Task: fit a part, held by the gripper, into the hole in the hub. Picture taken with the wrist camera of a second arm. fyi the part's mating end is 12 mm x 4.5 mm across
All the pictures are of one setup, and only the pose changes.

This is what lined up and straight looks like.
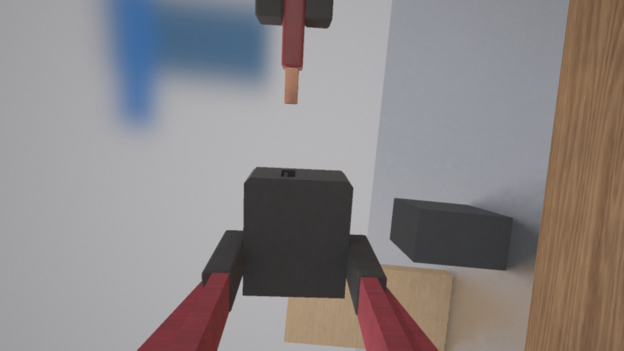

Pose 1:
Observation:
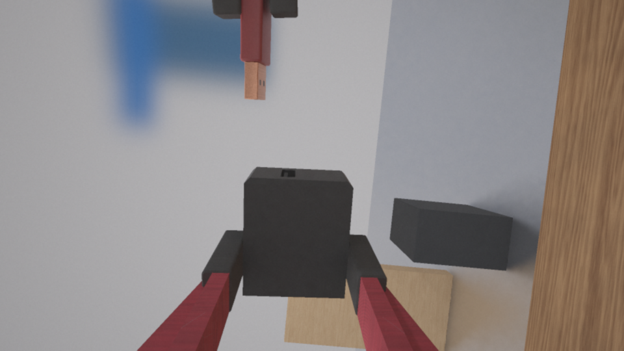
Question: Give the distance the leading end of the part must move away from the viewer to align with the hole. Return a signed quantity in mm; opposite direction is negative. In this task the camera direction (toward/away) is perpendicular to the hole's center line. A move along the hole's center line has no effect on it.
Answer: +0.4

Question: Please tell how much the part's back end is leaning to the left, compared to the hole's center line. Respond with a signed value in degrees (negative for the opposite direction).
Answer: 0
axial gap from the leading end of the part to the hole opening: 25.9 mm

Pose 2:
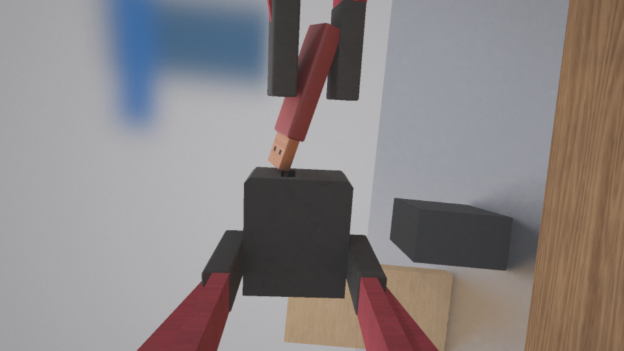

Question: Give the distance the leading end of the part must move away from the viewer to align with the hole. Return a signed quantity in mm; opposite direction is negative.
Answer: -2.5

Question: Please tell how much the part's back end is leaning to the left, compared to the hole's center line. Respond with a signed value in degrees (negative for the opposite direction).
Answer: -17
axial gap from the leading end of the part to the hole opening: 2.1 mm

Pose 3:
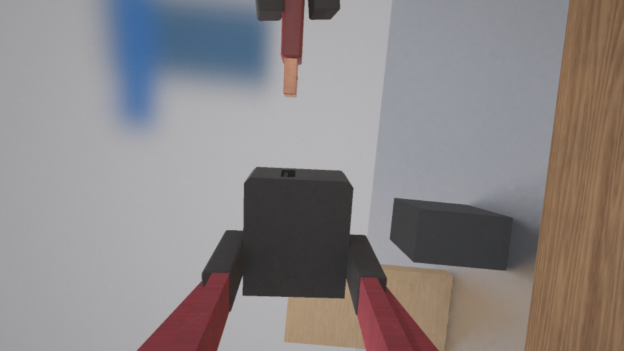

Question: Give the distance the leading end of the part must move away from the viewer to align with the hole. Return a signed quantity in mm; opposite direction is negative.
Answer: -1.7

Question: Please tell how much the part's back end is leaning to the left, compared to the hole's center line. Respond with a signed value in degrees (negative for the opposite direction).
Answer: 0
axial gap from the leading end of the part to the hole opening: 27.8 mm

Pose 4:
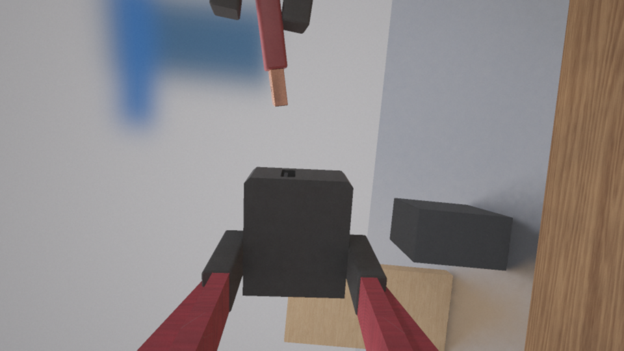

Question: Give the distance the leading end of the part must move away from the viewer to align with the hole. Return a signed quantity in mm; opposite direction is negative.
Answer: +1.0

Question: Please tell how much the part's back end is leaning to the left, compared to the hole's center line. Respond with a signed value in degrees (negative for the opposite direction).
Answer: +9
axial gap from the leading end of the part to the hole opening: 24.4 mm

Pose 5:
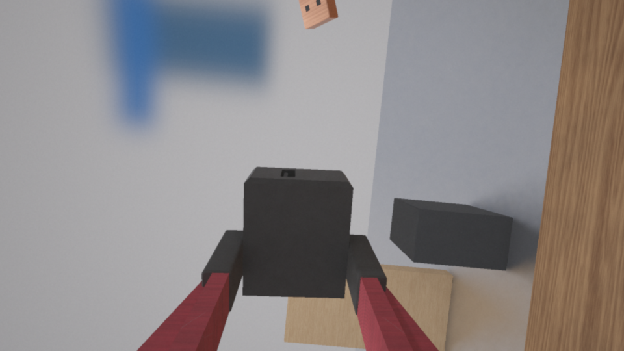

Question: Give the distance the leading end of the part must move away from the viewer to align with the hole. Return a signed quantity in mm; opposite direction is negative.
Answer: +0.4

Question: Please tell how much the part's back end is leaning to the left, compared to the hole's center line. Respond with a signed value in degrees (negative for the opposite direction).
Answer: +16
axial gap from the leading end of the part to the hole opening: 52.0 mm

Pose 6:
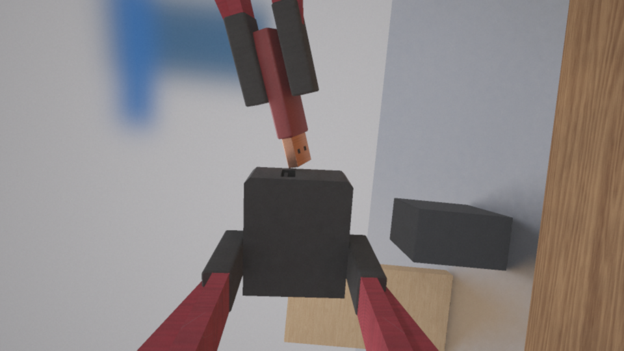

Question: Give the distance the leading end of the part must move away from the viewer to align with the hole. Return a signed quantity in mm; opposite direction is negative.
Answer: -13.0

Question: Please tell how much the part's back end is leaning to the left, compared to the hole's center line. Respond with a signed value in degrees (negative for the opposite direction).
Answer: +15
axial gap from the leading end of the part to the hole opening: 1.3 mm
